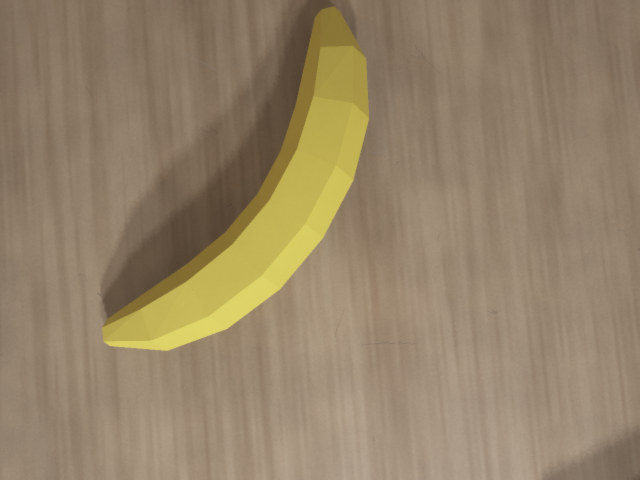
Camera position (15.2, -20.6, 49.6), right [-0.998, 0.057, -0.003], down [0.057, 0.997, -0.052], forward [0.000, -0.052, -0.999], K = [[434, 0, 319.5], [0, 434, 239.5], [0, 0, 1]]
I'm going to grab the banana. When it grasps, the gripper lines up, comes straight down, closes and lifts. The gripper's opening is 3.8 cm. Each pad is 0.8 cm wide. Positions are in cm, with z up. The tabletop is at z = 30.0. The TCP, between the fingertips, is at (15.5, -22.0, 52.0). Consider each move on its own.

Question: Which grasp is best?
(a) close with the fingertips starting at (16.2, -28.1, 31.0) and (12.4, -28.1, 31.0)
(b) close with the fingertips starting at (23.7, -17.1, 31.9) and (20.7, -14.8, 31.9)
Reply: (a)

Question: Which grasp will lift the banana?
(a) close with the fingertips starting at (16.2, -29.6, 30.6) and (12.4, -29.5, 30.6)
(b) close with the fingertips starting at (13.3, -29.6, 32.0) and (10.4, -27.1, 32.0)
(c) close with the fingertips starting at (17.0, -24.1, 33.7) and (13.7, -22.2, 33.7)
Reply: (a)

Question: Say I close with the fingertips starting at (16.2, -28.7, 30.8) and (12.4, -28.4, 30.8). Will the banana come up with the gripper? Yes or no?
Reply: Yes

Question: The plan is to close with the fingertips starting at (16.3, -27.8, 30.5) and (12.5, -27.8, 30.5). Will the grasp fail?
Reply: No.
